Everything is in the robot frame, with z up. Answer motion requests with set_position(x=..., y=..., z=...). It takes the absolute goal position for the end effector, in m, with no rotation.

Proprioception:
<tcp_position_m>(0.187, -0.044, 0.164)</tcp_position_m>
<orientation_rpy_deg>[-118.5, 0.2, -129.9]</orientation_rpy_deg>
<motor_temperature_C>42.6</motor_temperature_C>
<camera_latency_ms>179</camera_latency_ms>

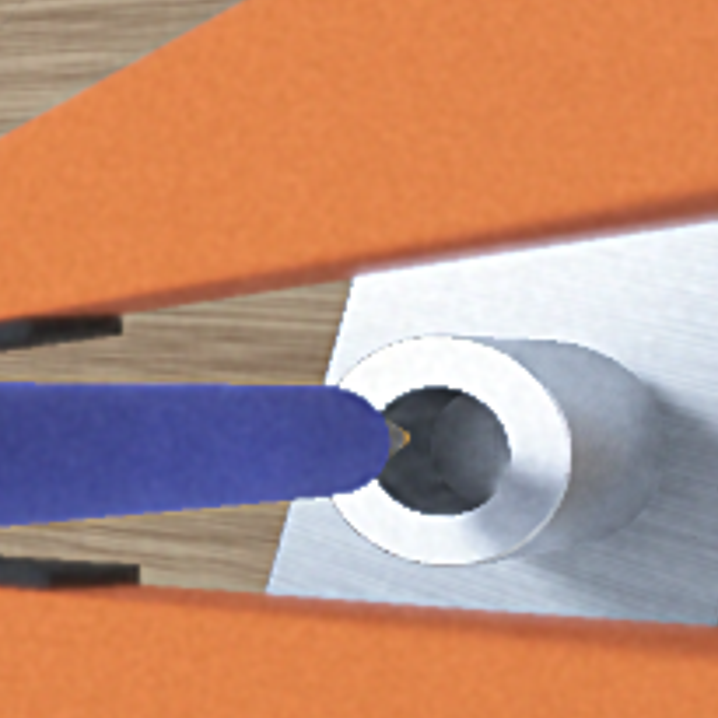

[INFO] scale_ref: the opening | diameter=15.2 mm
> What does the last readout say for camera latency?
179 ms
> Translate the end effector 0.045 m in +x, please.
set_position(x=0.232, y=-0.044, z=0.164)
